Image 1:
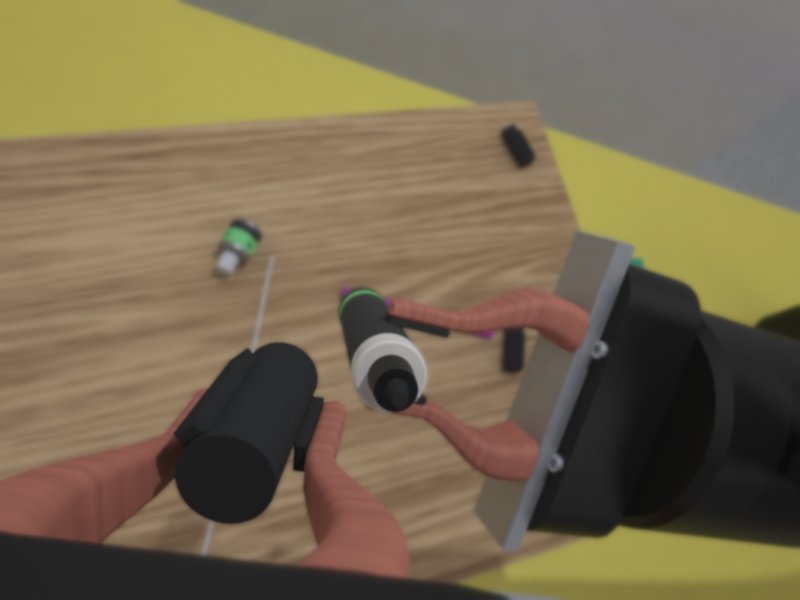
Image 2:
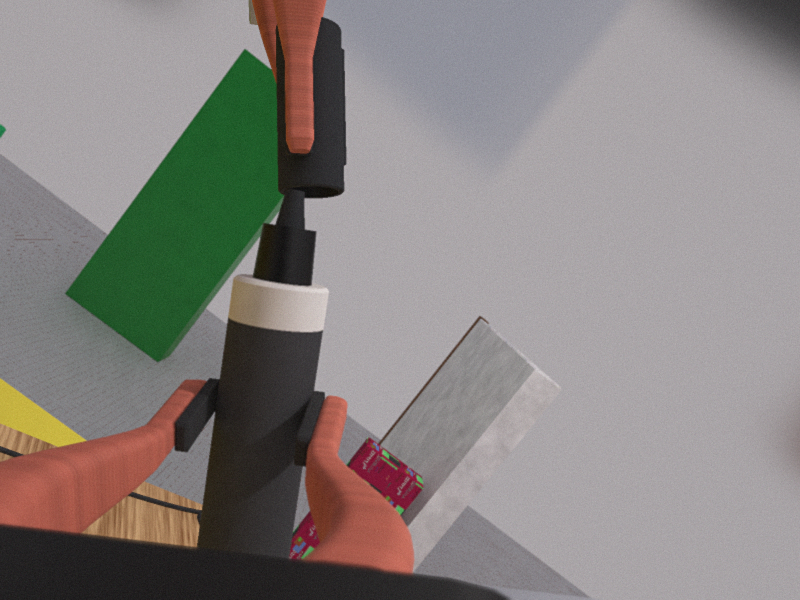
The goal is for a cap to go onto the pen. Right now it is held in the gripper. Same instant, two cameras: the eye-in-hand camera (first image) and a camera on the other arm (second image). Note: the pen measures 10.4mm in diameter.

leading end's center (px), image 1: [281, 375]
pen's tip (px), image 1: [400, 400]
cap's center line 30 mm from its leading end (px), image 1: [235, 461]
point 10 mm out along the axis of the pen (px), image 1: [407, 417]
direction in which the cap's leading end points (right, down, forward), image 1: [0.04, -0.29, 0.95]
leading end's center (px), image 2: [311, 192]
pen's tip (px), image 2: [295, 190]
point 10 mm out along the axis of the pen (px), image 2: [303, 132]
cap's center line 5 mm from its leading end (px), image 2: [311, 168]
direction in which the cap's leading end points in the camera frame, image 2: [0.02, 1.00, -0.04]
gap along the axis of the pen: 1.6 mm
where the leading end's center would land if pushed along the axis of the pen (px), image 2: [310, 199]
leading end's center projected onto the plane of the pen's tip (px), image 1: [282, 373]

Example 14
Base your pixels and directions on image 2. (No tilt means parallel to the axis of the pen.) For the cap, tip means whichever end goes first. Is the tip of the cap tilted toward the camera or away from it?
toward

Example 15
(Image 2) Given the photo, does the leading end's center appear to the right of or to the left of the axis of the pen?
right

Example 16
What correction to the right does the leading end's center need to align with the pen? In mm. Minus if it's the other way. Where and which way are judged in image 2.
-3.1

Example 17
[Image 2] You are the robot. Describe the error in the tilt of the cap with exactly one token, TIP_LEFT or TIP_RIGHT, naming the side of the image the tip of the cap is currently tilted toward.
TIP_RIGHT

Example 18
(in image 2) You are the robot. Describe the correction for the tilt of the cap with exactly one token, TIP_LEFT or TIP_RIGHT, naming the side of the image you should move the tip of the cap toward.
TIP_LEFT

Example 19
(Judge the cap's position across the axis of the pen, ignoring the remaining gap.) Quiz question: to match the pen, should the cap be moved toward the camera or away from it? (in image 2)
Toward it

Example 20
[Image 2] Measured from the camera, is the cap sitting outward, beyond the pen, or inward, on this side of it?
Outward
